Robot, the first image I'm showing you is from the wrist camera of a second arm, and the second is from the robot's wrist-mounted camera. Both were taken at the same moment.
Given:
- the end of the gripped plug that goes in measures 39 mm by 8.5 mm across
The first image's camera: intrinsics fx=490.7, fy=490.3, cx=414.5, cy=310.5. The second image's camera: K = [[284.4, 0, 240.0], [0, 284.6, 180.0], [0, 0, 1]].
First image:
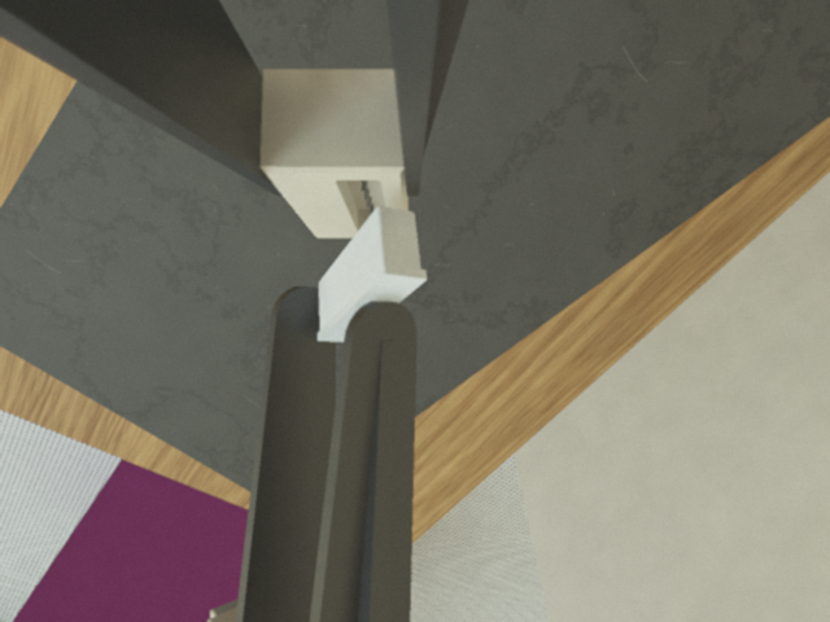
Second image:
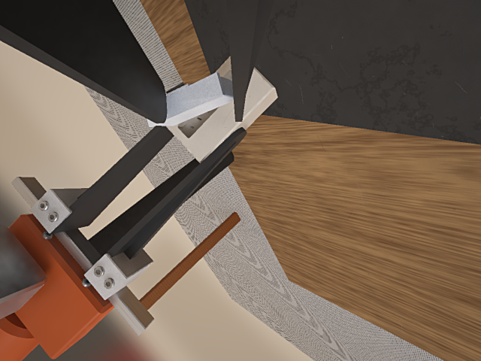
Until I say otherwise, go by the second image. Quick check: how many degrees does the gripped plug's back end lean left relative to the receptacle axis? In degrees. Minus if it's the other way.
15

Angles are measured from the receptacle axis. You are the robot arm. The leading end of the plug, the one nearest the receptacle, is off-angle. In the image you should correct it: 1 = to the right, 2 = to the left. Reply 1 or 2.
2

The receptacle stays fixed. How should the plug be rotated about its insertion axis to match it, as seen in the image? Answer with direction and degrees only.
counterclockwise 29 degrees

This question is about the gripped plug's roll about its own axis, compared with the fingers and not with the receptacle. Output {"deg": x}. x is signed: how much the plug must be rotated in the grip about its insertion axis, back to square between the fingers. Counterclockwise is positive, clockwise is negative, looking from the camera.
{"deg": -16}

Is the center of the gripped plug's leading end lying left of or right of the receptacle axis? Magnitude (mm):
Left, 0.6 mm

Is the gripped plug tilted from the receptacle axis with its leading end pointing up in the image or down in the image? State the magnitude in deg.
Up, 6 degrees

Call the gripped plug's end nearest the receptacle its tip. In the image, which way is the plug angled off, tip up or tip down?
Tip up

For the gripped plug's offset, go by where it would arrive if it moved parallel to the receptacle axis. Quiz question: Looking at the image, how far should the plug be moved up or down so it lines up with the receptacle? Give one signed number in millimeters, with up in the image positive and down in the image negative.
+2.1 mm

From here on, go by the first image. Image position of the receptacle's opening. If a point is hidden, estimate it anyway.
(366, 209)

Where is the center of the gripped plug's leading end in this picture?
(360, 251)

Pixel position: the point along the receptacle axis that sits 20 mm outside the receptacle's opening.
(366, 292)

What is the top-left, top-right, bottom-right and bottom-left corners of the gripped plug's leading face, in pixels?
(378, 204), (415, 211), (348, 286), (317, 282)

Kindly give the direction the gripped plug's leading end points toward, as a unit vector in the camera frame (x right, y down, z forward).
[-0.10, -0.93, 0.35]

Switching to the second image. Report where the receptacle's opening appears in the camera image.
(208, 104)

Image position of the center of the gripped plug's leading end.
(200, 104)

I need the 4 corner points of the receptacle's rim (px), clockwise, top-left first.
(230, 68), (242, 81), (188, 139), (176, 126)

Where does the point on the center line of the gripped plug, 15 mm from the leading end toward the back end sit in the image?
(181, 101)

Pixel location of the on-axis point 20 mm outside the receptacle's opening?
(195, 95)

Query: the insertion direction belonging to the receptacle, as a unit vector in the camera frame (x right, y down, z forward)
[0.19, -0.05, 0.98]

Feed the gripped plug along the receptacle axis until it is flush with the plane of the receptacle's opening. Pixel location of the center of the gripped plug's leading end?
(207, 109)

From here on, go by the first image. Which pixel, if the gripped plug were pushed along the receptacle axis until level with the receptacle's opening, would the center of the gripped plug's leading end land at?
(361, 207)
